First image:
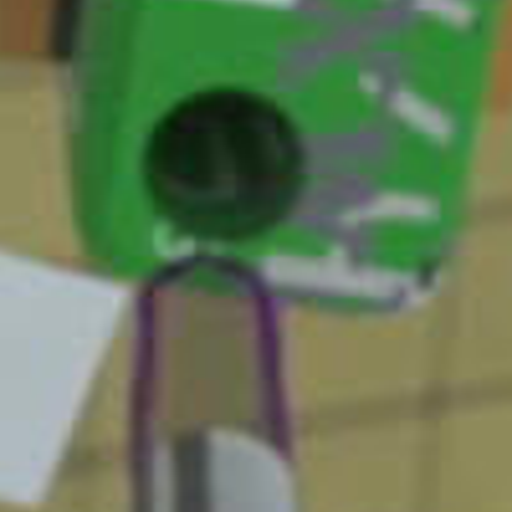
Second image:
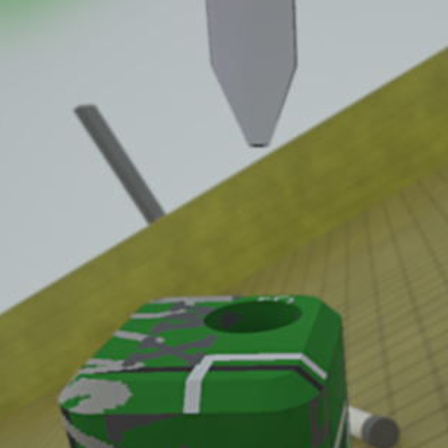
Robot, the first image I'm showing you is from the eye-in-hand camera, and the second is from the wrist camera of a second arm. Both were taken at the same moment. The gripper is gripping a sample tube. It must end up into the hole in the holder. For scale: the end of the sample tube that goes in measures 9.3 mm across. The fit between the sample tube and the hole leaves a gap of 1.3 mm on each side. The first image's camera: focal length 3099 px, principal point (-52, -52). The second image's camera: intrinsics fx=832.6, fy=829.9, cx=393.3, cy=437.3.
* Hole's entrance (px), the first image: (224, 167)
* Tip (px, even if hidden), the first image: (203, 278)
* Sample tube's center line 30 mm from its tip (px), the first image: (209, 451)
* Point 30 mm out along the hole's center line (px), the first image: (258, 298)
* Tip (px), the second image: (258, 145)
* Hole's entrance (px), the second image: (253, 316)
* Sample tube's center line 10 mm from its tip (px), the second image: (253, 47)
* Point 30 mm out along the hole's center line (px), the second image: (220, 41)
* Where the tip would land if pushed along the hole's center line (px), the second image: (276, 308)
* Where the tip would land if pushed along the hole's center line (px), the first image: (185, 197)

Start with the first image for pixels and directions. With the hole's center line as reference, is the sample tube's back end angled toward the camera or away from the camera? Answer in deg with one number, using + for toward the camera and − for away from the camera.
0

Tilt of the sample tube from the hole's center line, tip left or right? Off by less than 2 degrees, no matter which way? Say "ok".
Right

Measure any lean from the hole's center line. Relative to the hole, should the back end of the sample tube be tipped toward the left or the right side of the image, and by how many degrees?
Toward the right side, 3 degrees

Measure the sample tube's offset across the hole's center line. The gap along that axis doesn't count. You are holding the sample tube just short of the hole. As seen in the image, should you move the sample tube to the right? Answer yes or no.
Yes

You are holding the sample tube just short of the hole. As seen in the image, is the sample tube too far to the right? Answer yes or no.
No

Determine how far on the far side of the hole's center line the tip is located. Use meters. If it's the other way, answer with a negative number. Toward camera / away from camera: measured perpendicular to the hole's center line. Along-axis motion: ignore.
0.0015

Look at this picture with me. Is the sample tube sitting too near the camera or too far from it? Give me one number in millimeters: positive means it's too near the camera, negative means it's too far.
-1.5 mm

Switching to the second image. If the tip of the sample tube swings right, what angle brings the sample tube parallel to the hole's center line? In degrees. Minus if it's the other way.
3

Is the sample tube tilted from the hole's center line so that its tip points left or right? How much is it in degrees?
Left, 3 degrees
